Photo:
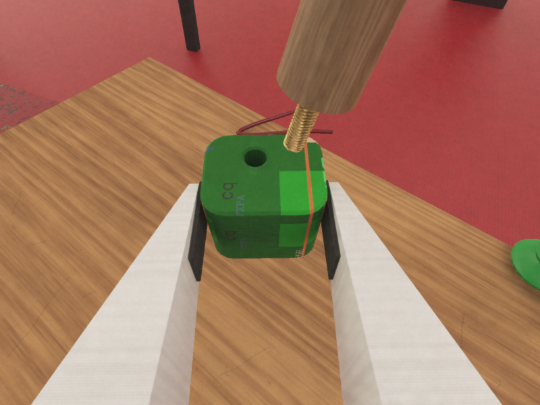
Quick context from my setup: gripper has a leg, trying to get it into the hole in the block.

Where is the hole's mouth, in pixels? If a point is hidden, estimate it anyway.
(255, 156)

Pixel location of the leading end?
(293, 145)

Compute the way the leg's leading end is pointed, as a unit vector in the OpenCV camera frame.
[-0.24, 0.57, 0.78]

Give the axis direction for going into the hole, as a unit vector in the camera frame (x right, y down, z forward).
[0.00, 0.54, 0.84]

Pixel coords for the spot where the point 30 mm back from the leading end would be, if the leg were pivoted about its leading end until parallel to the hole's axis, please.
(302, 45)

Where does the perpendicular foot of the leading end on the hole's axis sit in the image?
(254, 136)

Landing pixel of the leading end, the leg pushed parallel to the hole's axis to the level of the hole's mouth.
(291, 165)

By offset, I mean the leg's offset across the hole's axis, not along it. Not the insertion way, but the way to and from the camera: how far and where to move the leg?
3.2 mm farther from the camera

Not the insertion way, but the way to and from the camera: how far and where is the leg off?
3.2 mm too close to the camera

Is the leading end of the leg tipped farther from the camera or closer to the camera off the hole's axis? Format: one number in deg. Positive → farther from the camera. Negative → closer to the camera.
-4.2

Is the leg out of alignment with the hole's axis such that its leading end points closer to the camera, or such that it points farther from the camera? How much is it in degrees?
closer, 4.2 deg

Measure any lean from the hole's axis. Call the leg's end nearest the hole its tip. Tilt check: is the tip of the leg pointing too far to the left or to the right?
left

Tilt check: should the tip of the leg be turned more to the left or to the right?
right
